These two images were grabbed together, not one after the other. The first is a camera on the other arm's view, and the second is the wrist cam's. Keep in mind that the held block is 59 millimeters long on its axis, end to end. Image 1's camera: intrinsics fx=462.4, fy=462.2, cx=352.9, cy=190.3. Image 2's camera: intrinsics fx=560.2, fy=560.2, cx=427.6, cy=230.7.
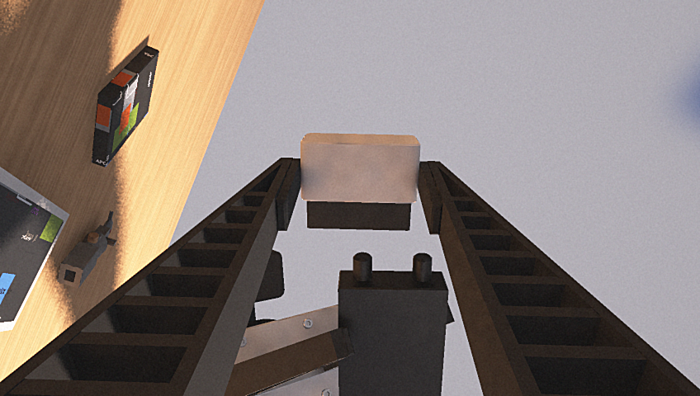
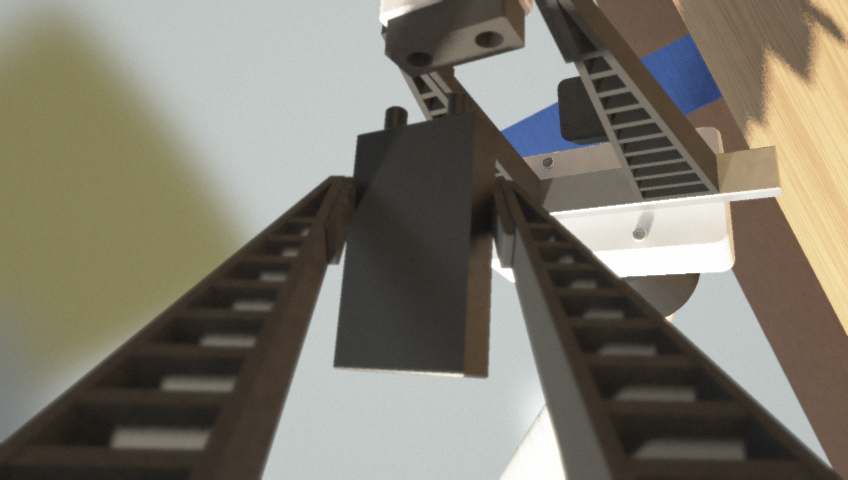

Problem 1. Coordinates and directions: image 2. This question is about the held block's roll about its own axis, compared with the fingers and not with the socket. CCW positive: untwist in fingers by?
-31°
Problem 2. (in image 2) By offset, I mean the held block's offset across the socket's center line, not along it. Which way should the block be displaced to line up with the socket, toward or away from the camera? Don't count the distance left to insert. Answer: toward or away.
toward
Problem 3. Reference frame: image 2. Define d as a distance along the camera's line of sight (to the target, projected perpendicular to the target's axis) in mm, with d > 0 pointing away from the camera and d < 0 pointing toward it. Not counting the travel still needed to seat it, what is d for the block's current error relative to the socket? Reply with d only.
10.2
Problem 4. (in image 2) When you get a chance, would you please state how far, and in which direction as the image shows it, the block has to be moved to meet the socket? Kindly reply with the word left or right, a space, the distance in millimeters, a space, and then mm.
right 5.2 mm
